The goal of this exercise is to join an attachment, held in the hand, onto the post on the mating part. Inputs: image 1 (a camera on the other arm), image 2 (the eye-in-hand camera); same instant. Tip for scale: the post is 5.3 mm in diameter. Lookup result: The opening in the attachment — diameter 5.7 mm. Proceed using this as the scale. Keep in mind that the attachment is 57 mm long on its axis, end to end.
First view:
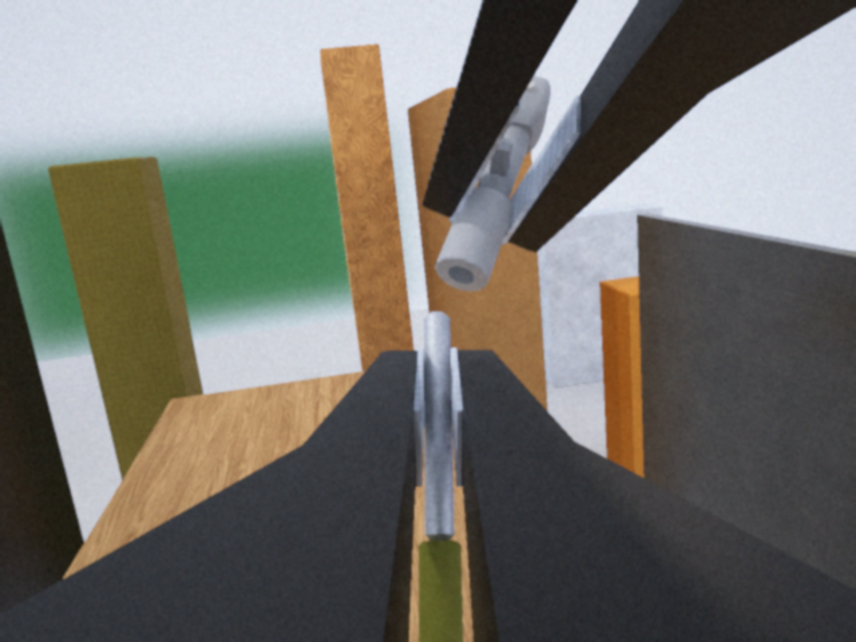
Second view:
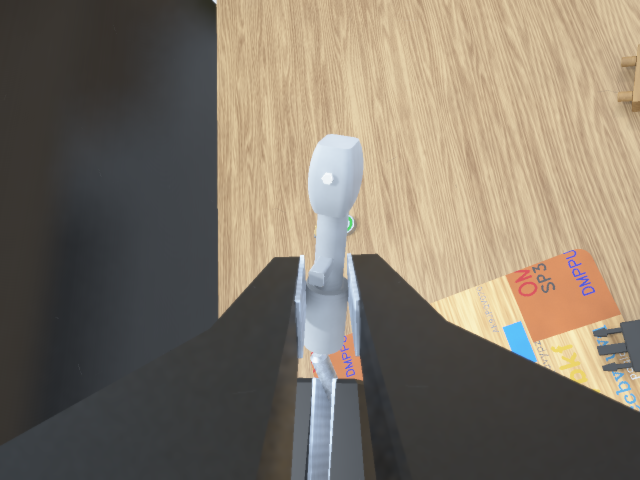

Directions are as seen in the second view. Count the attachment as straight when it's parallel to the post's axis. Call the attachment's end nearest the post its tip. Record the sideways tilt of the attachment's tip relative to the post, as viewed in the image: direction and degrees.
Left, 21.1°
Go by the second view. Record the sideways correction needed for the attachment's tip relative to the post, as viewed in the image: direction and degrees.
Right, 21.1°
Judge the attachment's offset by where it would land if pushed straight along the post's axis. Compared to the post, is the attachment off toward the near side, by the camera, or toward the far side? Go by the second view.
Toward the near side, 5.1 mm.
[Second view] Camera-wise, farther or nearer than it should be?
Nearer
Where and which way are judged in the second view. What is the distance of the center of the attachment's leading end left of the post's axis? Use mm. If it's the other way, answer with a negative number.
-2.7
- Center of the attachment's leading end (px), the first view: (461,275)
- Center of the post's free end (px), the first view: (436,314)
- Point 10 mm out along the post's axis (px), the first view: (436,269)
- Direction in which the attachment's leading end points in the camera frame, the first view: [-0.32, 0.81, -0.48]
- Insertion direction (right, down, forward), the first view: [0.01, 0.93, -0.37]
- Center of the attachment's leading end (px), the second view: (323,341)
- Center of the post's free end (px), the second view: (317,353)
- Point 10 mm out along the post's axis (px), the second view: (306,328)
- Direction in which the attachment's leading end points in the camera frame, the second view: [-0.06, 0.88, 0.47]
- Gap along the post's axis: 7.3 mm
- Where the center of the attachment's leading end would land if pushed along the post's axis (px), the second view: (331,360)
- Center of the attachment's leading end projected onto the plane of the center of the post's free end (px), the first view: (462,308)
